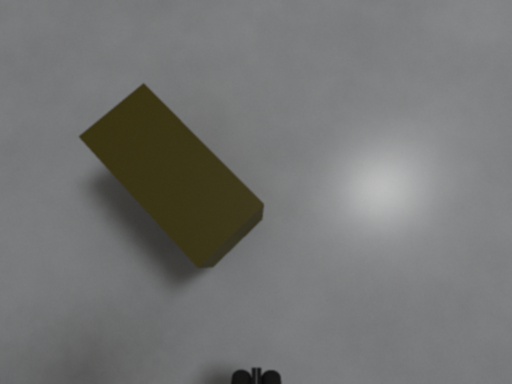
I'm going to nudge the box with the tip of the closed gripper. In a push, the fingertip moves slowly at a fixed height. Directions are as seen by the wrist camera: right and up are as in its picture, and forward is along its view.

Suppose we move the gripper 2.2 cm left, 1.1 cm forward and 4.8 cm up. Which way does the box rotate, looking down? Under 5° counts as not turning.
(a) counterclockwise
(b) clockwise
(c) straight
c

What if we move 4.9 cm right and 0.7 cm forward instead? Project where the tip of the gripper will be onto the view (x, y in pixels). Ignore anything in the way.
(383, 367)

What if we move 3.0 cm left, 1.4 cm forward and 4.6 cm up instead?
(181, 245)

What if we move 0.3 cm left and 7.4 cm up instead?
(248, 175)

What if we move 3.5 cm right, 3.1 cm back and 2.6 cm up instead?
(387, 344)

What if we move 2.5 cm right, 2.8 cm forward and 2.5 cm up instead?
(311, 286)
